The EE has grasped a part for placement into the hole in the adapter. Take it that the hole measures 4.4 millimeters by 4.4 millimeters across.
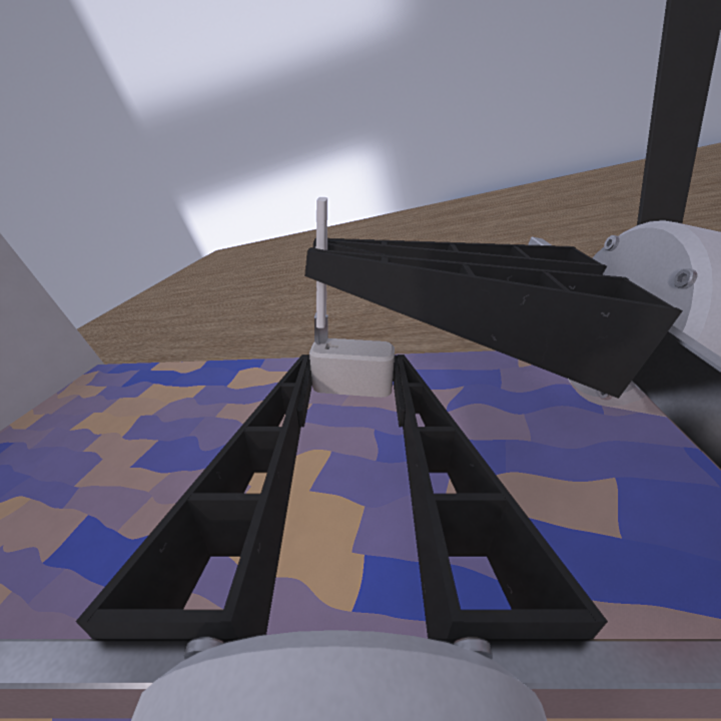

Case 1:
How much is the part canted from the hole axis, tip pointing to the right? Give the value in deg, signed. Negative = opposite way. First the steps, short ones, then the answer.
Tip at x=321, y=343
30 mm back along its center line: x=321, y=259
If it were straight, that would be at x=315, y=257
The difference has a component of 6.1 px to the right
At about 3.31 px/mm, that's 6.1 / 3.31 = 1.8 mm
Its tail end leans asin(1.8 / 30) = 3° that way, so its tip points to the left
=> -3

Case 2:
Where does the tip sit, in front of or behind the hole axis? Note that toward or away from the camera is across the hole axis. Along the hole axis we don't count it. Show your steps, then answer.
Tip at x=321, y=343, hole at x=332, y=346
Gap along the axis ≈ 0.2 mm
Pushed straight in, it lands at x=321, y=343
Its miss has a component of 3.0 px away from the viewer
Scale that way ≈ 1.43 px/mm
Offset = 3.0 / 1.43 = 2.1 mm
=> behind

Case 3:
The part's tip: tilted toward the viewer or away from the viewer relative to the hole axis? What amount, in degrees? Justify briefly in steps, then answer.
If it were straight, the part would be seen about 60° from end-on
It's seen about 58° from end-on
Its tail end leans 60 - 58 = 2° toward the viewer, so its tip points away from the viewer
=> away, 2 deg

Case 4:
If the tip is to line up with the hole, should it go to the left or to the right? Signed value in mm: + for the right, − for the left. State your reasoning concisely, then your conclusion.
Tip at x=321, y=343, hole at x=332, y=346
Gap along the axis ≈ 0.2 mm
Pushed straight in, it lands at x=321, y=343
Its miss has a component of 10.5 px to the left
Scale that way ≈ 2.88 px/mm
Offset = 10.5 / 2.88 = 3.6 mm
=> 3.6

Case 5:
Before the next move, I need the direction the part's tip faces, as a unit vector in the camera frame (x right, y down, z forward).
[-0.07, 0.82, 0.57]
